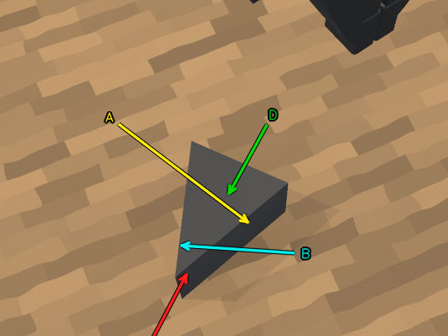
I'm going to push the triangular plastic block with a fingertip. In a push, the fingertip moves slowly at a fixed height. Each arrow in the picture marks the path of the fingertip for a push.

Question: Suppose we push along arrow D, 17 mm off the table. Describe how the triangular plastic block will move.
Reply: It slides along with almost no turn.
